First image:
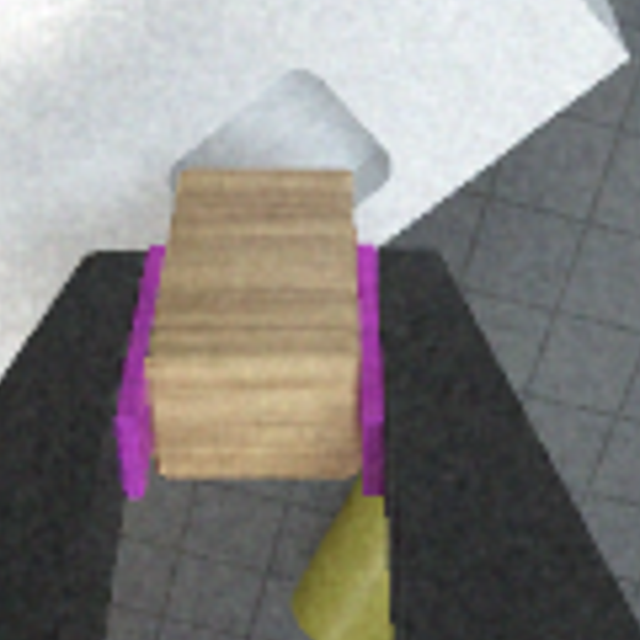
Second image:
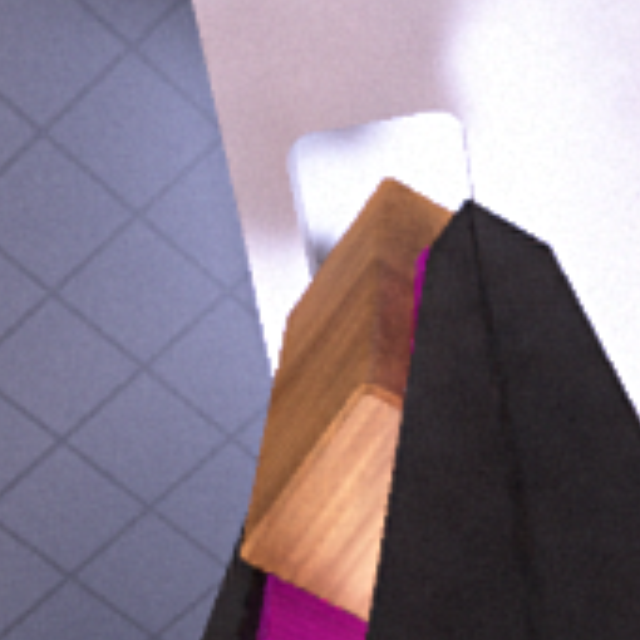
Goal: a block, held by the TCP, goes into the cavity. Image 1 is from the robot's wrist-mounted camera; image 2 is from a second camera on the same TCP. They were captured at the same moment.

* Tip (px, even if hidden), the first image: [267, 220]
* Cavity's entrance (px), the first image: [279, 174]
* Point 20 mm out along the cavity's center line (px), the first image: [259, 257]
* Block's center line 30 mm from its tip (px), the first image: [256, 399]
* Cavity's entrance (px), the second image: [390, 227]
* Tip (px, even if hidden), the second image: [394, 281]
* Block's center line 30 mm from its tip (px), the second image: [377, 488]
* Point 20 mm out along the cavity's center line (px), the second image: [404, 336]
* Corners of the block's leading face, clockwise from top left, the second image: [388, 177], [501, 242], [401, 379], [289, 319]
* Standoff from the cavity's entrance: 11.0 mm
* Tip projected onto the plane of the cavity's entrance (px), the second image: [387, 224]
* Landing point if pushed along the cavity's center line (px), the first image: [278, 177]

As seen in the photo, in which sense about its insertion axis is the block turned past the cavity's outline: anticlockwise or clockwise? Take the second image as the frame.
clockwise

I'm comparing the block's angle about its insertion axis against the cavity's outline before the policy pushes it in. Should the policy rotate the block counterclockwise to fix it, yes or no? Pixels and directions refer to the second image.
Yes.

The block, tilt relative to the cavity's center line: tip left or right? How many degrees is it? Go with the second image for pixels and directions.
Right, 6 degrees

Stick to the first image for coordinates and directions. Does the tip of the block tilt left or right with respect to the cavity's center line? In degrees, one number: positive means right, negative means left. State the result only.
-5

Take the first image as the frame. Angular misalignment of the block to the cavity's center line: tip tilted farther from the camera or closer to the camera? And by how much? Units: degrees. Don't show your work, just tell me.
Closer, 3 degrees

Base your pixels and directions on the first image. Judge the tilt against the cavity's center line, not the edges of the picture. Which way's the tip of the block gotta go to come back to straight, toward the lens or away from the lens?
Away

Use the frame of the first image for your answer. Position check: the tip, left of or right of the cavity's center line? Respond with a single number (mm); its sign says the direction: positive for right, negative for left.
0.0
